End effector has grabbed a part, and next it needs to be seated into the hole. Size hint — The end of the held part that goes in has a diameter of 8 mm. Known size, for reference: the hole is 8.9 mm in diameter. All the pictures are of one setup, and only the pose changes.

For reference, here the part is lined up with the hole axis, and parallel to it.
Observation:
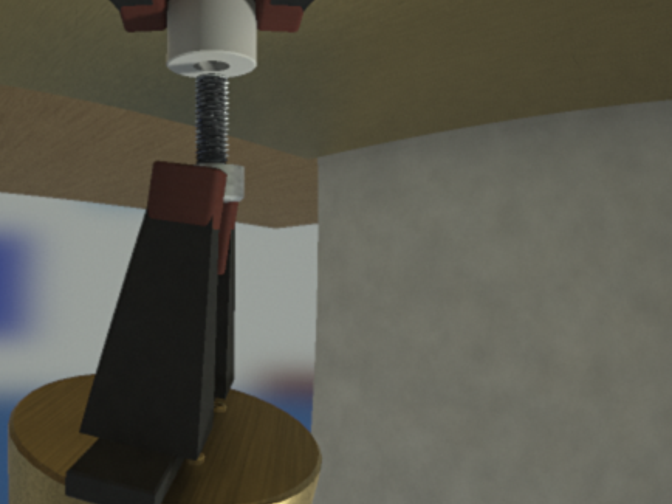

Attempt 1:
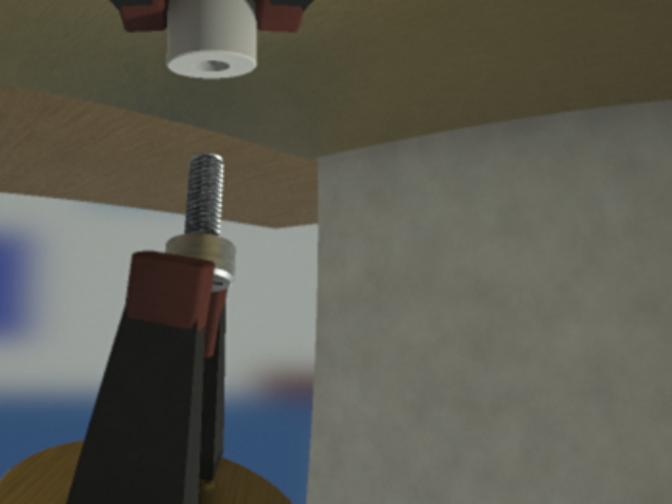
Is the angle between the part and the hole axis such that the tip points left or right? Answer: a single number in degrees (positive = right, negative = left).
3

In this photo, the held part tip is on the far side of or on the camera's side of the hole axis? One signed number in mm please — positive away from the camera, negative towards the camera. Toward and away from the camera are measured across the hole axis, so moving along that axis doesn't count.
-1.2

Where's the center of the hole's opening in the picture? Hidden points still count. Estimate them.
(211, 66)

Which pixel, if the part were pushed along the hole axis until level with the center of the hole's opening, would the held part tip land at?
(206, 64)

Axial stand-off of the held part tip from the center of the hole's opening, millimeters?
23.6 mm

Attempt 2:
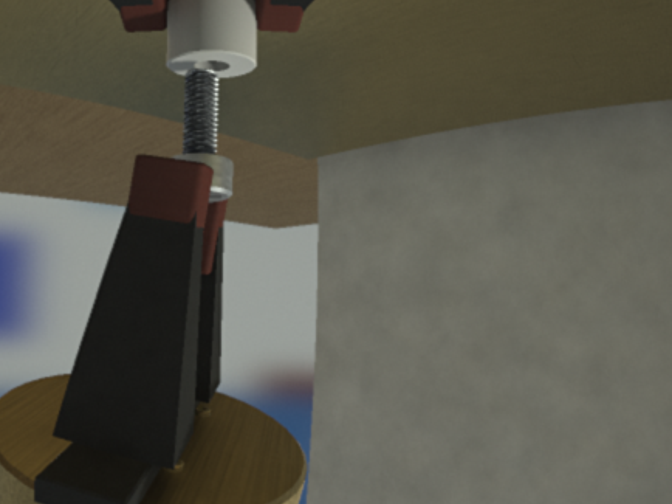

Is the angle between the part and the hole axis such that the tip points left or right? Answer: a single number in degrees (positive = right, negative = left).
1

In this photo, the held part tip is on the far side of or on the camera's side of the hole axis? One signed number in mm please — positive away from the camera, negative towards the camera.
-1.4

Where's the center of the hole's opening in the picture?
(211, 66)

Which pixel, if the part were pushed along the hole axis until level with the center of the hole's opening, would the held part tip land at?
(201, 64)

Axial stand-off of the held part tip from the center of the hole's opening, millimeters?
2.6 mm

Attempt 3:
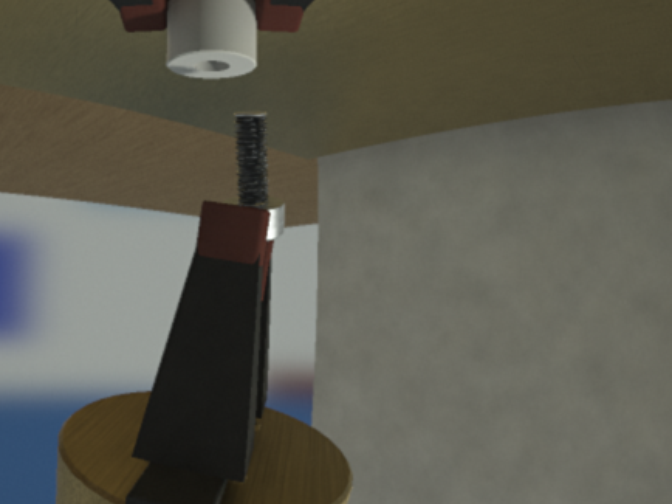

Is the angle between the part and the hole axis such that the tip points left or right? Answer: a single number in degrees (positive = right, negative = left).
-2

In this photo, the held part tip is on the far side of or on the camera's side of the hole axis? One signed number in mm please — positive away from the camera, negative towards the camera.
-1.8

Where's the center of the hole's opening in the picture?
(211, 66)

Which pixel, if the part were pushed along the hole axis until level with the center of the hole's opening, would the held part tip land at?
(249, 64)

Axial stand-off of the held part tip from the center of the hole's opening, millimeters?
12.1 mm

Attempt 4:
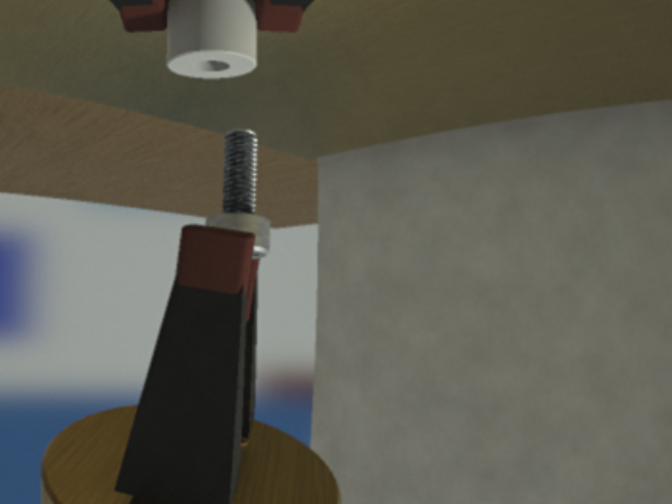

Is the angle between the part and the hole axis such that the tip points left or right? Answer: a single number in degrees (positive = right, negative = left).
2

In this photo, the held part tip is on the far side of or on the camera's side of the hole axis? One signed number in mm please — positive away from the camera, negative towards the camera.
4.8

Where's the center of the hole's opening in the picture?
(211, 66)

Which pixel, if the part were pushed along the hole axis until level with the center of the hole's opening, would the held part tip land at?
(240, 71)

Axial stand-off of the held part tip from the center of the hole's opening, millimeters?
16.3 mm

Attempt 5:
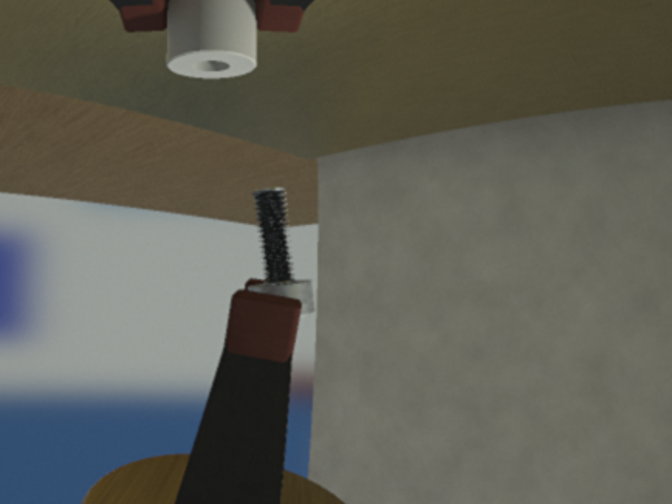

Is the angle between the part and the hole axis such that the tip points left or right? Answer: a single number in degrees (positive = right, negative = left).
-7

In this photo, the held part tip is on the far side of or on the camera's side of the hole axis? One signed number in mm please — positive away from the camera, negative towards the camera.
-0.2

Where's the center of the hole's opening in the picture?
(211, 66)

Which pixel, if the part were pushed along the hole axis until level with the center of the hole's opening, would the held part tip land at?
(267, 66)

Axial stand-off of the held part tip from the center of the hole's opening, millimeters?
30.3 mm

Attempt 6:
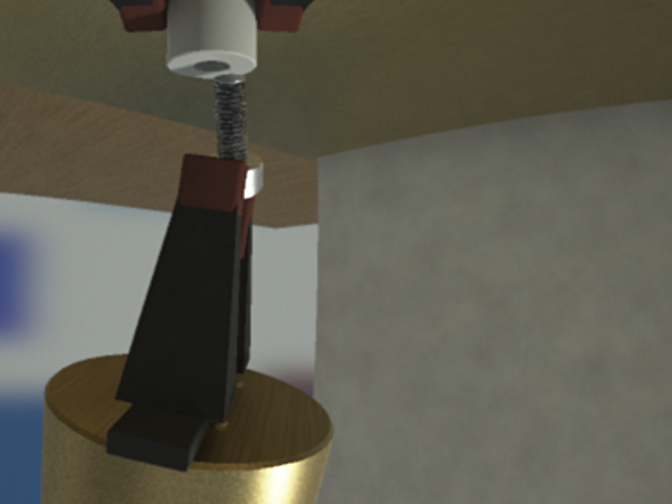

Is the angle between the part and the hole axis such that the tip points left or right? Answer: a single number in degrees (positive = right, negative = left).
-2

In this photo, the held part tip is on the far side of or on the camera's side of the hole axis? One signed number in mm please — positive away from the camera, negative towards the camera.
-0.5

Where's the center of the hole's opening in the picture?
(211, 66)

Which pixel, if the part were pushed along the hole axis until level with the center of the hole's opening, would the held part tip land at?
(229, 65)

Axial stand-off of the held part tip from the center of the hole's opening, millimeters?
3.0 mm

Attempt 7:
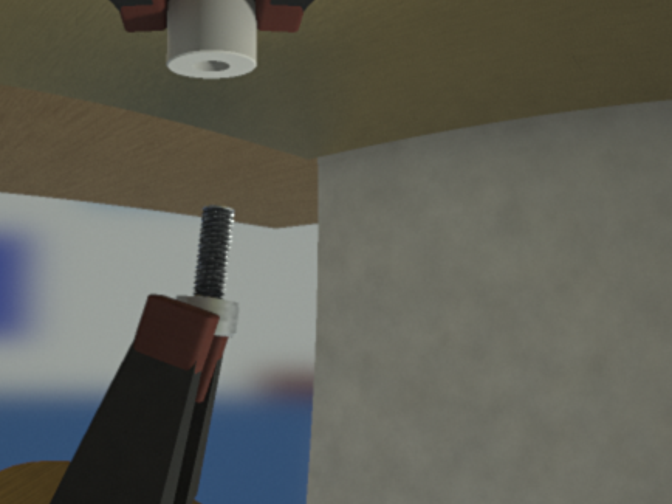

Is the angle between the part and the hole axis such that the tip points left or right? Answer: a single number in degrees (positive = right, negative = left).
7

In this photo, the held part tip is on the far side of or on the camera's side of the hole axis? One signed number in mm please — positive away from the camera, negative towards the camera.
2.8

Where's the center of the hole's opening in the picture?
(211, 66)

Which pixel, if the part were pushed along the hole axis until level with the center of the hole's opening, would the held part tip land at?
(218, 69)

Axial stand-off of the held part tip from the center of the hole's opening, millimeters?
34.8 mm
